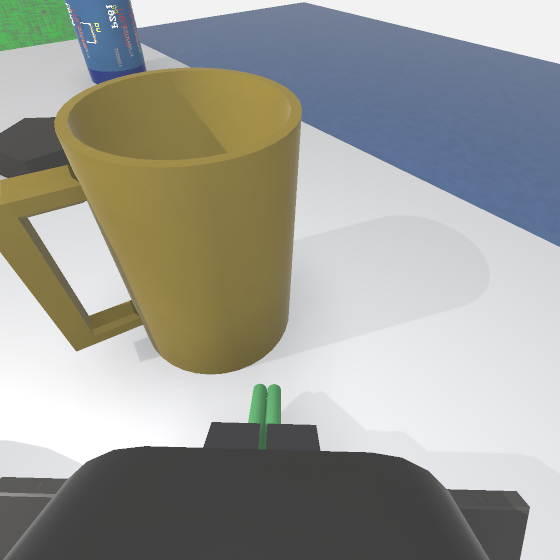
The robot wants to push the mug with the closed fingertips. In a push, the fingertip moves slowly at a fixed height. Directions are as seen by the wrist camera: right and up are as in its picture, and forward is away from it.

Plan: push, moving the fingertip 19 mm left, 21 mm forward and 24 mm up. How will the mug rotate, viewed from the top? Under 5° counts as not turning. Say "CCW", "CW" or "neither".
neither

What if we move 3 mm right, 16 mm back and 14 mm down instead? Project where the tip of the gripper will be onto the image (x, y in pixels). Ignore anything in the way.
[273, 467]

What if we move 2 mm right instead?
[271, 411]

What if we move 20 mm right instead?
[316, 411]
